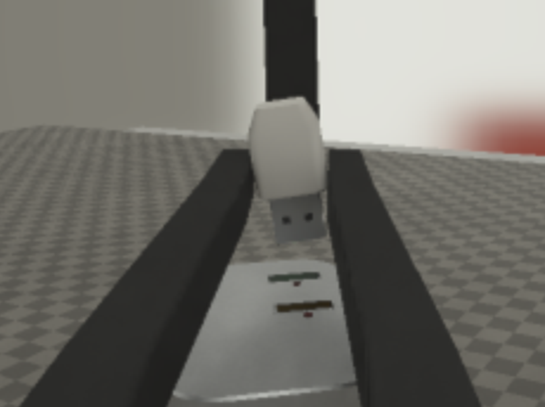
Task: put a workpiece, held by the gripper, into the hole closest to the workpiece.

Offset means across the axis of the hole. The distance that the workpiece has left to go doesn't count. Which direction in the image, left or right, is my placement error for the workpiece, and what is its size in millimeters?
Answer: Right, 2.1 mm

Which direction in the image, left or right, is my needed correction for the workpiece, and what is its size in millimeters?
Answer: Left, 2.1 mm

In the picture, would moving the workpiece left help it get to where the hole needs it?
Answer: Yes

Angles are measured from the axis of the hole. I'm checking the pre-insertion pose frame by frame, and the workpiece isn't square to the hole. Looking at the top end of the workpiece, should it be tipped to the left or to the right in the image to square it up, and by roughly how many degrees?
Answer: To the right, about 7°

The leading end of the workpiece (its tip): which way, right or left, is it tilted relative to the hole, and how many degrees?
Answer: Right, 7°

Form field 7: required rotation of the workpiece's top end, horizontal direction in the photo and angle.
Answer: Right, 7°

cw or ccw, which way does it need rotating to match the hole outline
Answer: ccw

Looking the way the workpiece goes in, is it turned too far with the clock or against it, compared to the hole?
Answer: With it

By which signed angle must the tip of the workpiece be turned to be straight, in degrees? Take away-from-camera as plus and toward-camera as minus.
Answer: -6°
